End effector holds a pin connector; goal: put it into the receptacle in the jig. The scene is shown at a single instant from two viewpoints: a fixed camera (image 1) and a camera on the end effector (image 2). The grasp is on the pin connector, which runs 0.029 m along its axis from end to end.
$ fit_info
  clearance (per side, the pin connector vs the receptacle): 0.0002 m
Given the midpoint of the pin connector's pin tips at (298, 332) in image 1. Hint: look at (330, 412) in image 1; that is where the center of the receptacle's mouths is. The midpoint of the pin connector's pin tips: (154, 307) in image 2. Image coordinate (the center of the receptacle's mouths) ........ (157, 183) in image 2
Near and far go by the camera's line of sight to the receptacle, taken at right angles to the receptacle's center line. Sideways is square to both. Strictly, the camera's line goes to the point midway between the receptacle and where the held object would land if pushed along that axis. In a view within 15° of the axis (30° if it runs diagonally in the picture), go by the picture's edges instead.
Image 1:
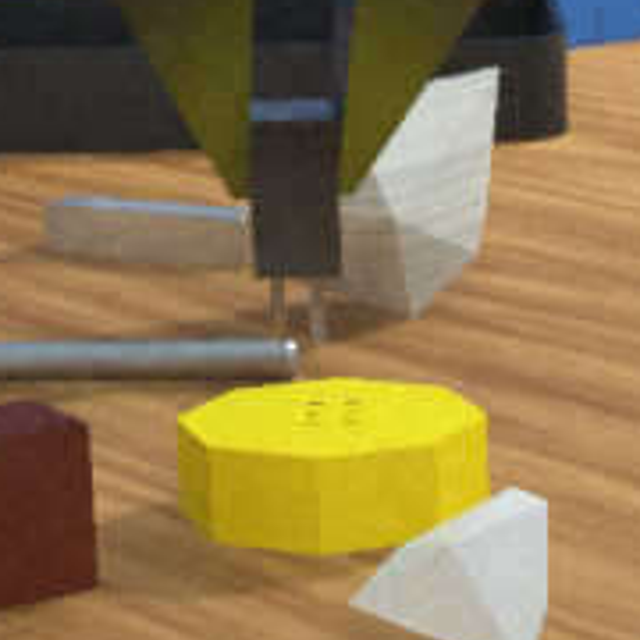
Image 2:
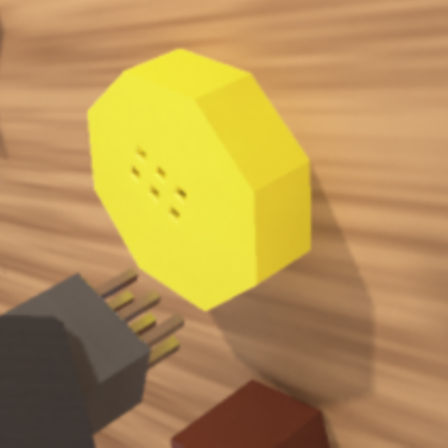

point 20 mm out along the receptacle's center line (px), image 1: (325, 270)
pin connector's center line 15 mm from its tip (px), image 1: (294, 220)
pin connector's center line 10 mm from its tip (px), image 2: (105, 338)
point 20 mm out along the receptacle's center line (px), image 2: (66, 229)
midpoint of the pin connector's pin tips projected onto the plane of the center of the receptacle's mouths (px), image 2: (224, 265)
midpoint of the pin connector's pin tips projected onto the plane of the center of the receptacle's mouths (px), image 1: (303, 445)
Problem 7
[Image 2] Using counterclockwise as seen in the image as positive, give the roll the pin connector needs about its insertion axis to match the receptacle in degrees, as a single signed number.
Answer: -8
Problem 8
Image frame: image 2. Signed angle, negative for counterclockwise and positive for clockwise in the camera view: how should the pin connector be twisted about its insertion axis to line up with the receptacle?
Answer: 8°
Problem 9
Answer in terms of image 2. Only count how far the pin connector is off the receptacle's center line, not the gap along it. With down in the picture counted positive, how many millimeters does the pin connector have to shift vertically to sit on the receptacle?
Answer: -16.4 mm
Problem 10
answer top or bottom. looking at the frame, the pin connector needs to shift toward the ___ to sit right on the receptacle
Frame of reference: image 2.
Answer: top
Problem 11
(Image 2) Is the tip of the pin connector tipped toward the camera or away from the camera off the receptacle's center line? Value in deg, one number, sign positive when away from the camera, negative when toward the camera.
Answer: 0
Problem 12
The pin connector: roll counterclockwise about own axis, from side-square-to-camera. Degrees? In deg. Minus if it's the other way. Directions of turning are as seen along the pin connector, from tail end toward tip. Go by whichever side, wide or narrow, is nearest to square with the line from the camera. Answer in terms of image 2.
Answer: +29
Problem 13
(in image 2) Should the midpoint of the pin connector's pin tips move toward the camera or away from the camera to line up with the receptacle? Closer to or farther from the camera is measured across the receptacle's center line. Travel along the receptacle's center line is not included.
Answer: away
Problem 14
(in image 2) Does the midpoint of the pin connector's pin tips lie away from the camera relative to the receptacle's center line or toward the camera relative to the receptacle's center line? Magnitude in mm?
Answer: 5.3 mm toward
